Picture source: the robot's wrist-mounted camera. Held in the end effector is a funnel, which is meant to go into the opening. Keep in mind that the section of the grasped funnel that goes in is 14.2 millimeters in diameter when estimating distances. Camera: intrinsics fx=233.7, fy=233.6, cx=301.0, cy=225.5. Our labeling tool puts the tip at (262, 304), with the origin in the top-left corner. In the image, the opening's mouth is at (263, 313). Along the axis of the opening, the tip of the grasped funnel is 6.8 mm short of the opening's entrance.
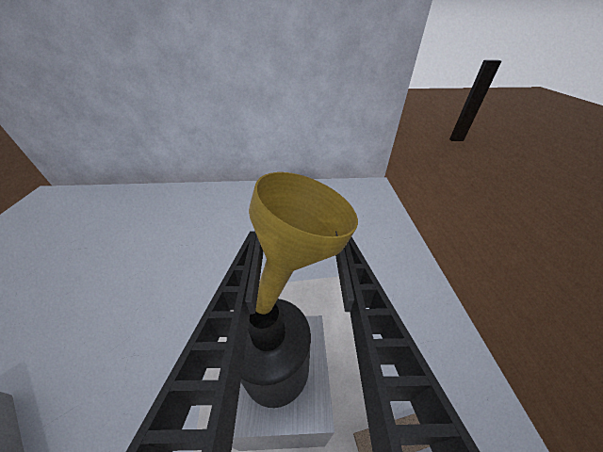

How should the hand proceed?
Tilt the funnel's upper end 20.7 degrees to the left, pivoting on its tip. Move the funnel 1.6 mm toward the viewer. Then guide it straight in.
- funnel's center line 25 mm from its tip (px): (275, 276)
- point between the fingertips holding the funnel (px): (299, 237)
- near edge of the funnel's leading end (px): (264, 313)
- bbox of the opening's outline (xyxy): [248, 299, 278, 328]
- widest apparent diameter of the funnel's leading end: 20 px
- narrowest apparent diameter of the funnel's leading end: 18 px
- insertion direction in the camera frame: [0.00, 0.74, 0.68]
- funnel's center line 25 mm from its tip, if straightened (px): (256, 278)
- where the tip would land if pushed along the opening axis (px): (264, 310)
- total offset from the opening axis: 1.7 mm
